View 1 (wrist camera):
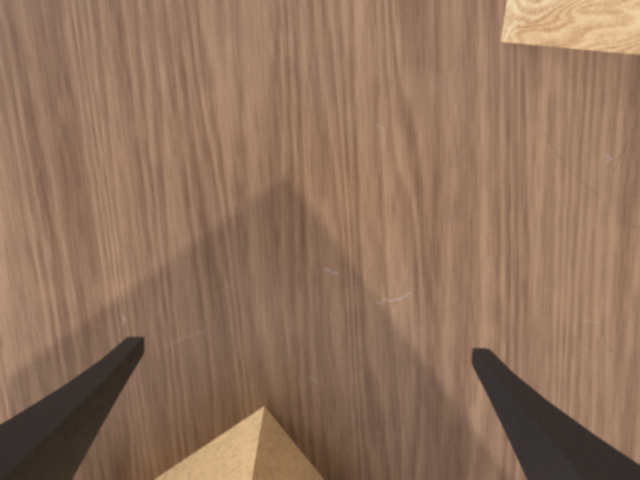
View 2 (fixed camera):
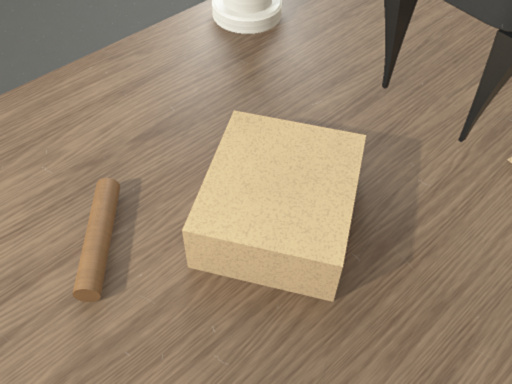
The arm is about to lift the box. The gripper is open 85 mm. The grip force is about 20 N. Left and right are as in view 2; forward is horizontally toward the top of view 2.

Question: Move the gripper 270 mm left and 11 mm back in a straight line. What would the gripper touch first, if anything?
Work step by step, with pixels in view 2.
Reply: Path of the gripper's tip: (421, 112) to (117, 117)
Height above the table: 64 mm to 64 mm
Nothing is in the way.
Answer: Nothing
